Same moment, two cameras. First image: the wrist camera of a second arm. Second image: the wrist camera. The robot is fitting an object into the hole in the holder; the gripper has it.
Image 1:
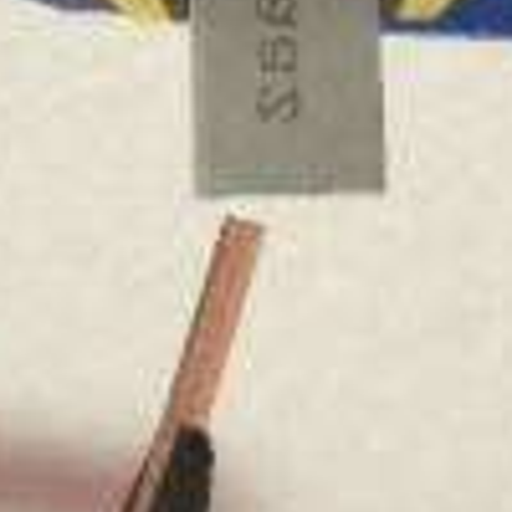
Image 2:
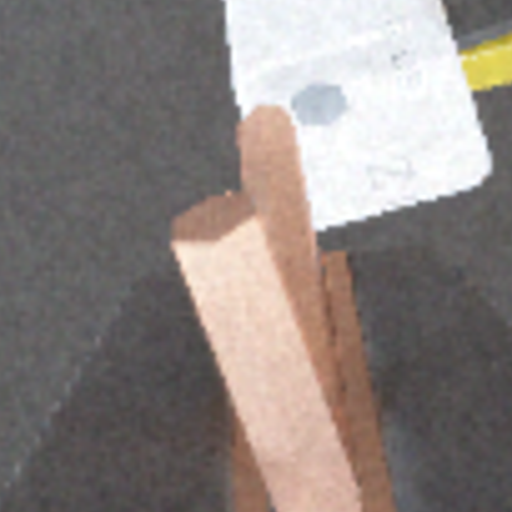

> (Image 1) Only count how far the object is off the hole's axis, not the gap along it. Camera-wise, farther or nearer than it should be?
Farther
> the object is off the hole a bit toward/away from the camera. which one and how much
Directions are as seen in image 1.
away, 6 mm
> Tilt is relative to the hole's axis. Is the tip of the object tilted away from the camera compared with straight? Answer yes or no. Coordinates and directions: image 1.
yes
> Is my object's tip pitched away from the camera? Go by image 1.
Yes.
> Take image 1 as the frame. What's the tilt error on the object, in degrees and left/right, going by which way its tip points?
19° right
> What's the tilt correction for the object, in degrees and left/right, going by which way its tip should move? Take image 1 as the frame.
19° left
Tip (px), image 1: (245, 220)
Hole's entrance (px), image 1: (253, 199)
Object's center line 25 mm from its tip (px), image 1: (192, 397)
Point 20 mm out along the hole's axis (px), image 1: (257, 350)
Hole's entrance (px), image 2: (319, 105)
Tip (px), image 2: (268, 128)
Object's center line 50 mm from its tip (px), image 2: (305, 430)
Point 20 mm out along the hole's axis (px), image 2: (347, 251)
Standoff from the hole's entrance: 3 mm
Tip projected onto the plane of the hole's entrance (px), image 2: (265, 109)
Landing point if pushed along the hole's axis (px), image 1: (245, 200)
